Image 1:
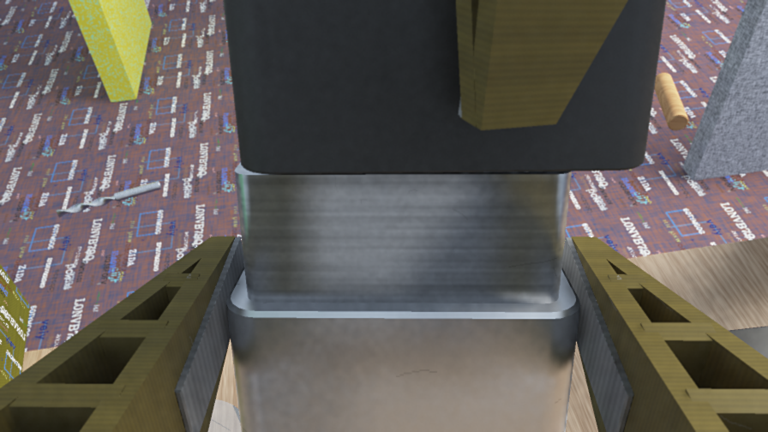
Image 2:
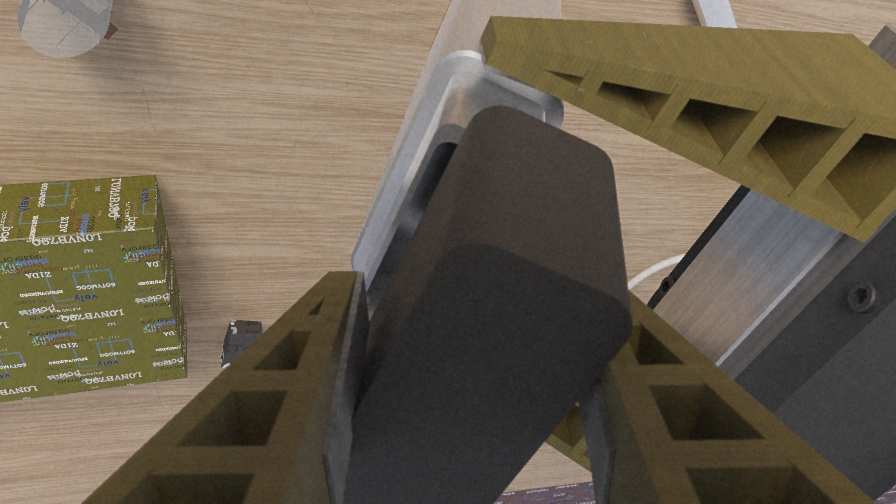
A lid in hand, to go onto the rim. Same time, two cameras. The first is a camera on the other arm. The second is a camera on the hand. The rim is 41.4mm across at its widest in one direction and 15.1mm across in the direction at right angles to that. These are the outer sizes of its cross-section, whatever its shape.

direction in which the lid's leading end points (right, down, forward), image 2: [0.12, -0.58, 0.81]
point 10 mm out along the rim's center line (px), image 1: (402, 79)
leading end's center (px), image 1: (437, 149)
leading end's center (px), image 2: (476, 261)
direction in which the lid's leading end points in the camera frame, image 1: [0.02, 0.93, 0.37]
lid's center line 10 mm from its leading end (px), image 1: (438, 65)
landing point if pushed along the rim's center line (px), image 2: (478, 251)
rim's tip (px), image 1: (402, 156)
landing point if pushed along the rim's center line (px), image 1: (437, 168)
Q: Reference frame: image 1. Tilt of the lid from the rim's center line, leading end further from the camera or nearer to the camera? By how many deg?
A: 0°
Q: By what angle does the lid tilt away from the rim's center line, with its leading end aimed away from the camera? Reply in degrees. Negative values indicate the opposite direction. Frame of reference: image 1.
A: 0
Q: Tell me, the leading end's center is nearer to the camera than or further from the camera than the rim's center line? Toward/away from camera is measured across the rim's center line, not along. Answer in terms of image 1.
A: nearer
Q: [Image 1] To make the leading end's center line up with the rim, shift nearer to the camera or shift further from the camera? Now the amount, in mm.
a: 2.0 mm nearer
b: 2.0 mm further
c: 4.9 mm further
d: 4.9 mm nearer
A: c
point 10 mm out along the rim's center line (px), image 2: (423, 304)
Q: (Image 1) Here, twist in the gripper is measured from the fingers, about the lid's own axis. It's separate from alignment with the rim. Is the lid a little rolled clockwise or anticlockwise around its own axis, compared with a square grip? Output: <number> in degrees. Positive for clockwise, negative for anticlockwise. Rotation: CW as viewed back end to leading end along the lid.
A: 25
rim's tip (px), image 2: (433, 260)
